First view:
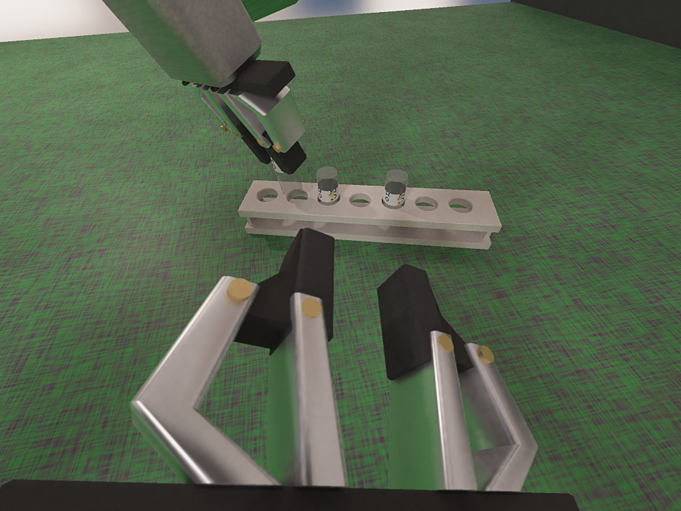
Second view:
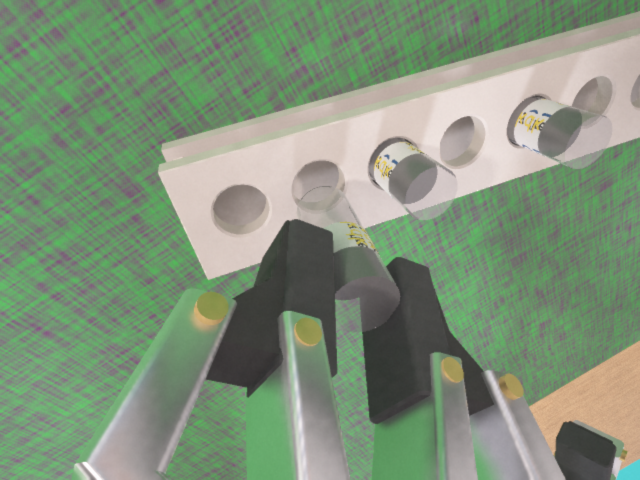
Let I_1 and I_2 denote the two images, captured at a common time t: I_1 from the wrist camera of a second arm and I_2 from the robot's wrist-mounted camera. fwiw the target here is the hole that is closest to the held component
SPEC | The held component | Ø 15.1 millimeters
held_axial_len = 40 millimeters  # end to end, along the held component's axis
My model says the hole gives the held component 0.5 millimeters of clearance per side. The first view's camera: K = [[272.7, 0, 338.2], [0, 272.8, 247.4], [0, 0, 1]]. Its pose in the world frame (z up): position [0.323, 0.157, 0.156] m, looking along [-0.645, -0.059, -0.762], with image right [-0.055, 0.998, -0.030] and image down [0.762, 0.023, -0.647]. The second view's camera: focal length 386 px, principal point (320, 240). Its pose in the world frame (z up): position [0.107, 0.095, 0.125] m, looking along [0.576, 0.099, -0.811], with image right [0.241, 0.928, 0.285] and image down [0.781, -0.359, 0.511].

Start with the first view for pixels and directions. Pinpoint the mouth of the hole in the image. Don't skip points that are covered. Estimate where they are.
(297, 196)
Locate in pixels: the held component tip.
(292, 189)
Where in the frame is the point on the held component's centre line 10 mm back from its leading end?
(289, 178)
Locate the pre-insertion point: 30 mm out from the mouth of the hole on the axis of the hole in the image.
(291, 161)
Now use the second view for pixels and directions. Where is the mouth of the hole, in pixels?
(320, 187)
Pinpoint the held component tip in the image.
(322, 208)
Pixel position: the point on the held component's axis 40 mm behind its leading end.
(364, 305)
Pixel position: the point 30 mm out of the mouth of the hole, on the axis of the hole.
(356, 238)
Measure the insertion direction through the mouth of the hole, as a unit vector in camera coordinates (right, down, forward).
[-0.28, -0.51, 0.81]
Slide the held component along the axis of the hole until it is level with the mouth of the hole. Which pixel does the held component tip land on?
(314, 196)
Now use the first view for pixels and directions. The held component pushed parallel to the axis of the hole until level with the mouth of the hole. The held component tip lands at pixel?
(294, 198)
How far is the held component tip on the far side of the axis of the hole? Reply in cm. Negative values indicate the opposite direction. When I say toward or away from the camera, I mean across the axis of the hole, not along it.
-0.17
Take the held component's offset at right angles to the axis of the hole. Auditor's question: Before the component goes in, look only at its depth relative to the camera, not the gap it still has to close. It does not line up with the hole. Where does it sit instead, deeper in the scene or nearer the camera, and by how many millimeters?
Nearer the camera, 1.7 mm
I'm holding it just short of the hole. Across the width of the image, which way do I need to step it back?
To the right.
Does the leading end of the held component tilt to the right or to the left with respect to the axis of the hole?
right
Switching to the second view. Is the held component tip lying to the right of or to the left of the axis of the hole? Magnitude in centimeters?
left, 0.17 cm
